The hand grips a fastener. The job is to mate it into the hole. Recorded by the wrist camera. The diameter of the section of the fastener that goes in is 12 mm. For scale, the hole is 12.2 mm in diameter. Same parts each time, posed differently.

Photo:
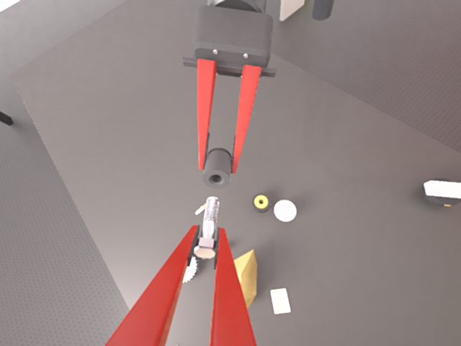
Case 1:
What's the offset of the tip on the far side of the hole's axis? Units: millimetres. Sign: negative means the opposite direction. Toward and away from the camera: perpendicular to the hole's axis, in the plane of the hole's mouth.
+2
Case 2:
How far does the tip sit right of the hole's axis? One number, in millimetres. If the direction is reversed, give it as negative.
0
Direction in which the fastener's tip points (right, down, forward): [0.06, -0.69, 0.72]

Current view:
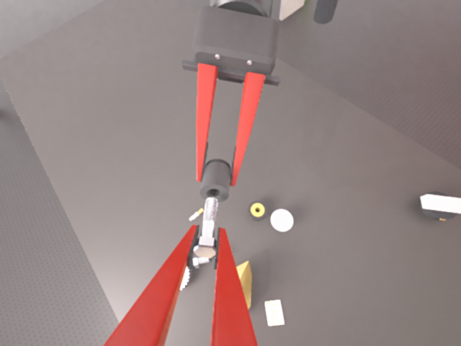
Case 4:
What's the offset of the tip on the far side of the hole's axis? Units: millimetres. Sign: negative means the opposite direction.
+2
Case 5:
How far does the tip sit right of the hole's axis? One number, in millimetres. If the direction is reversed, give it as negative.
-1
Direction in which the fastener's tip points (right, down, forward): [0.03, -0.66, 0.75]

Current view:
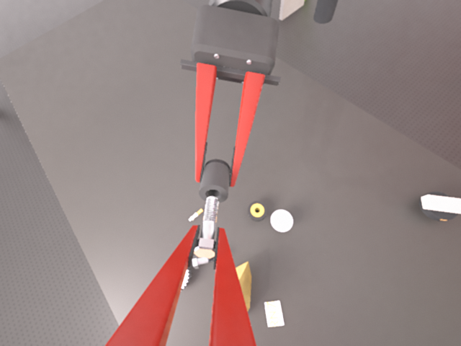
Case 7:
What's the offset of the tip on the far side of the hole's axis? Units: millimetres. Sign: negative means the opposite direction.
0
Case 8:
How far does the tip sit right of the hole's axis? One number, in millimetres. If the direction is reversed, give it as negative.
0
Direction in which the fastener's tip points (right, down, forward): [0.05, -0.71, 0.70]
